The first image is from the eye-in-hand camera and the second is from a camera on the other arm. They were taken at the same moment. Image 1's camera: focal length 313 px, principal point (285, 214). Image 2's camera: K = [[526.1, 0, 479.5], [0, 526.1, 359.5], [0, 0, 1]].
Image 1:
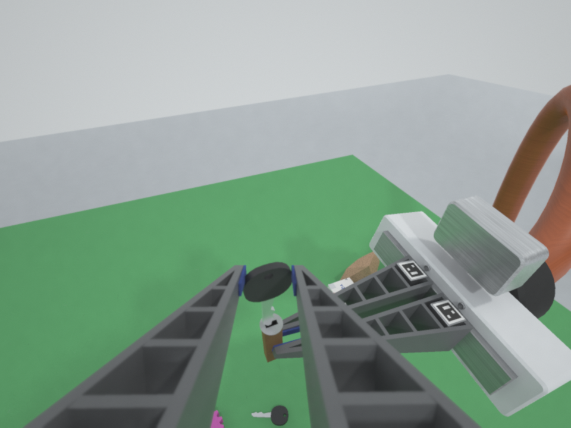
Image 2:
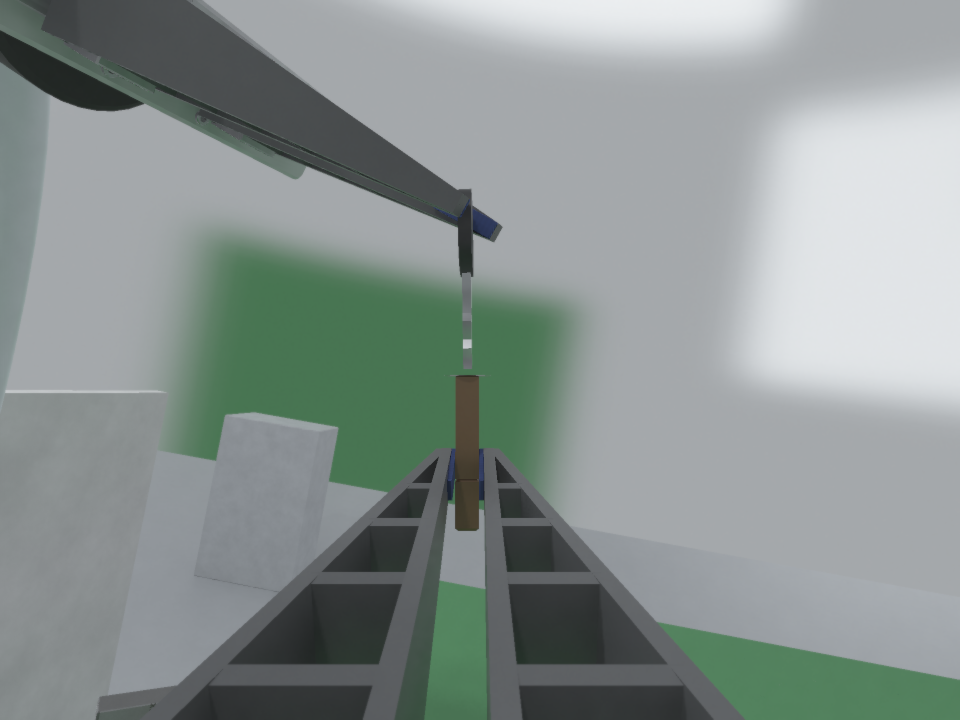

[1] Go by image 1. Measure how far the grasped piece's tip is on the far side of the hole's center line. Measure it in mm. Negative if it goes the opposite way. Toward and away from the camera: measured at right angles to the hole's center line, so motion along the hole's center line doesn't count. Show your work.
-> Image 1: tip at (268, 323), hole at (271, 323)
Image 2: tip at (467, 369), hole at (467, 375)
Let g be the gap along the axis, d the offset away from image 1's camera, and s the offset to the right in image 1
s ≈ -1.3 mm
In image 1 it looks 0.5 mm out along the axis: 0.46 g + 0.89 d + 0.01 s = 0.5
In image 2 it looks 1.8 mm out along the axis: 1.0 g + 0.01 d + 0.03 s = 1.8
Solving: g = 1.8 mm, d = -0.4 mm
Final answer: -0.4
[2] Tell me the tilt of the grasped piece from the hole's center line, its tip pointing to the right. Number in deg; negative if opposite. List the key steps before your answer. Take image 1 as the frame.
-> Tip at (268, 323)
30 mm back along its center line: (267, 290)
If it were straight, that would be at (265, 290)
The difference has a component of 1.9 px to the right
At about 2.25 px/mm, that's 1.9 / 2.25 = 0.8 mm
Its back end leans asin(0.8 / 30) = 2° that way, so its tip points to the left
Final answer: -2
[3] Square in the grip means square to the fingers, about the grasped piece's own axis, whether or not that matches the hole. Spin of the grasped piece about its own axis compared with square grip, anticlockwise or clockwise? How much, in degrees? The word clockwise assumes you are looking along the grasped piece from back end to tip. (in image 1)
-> Anticlockwise, 20°
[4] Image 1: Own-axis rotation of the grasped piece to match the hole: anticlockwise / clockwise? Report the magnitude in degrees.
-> Anticlockwise, 1°
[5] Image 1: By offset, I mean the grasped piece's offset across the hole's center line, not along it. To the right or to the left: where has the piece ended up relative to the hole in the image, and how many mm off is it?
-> To the left, 1.3 mm
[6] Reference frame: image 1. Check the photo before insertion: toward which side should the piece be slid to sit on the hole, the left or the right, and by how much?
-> The right, 1.3 mm
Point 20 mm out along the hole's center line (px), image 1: (269, 303)
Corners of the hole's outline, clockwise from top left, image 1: (264, 323), (276, 319), (278, 323), (266, 328)
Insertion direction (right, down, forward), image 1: [0.01, 0.73, 0.68]
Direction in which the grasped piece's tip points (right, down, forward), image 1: [-0.02, 0.73, 0.68]
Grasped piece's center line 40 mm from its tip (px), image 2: (465, 218)
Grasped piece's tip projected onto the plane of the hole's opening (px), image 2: (467, 376)
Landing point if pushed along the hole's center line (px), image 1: (268, 324)
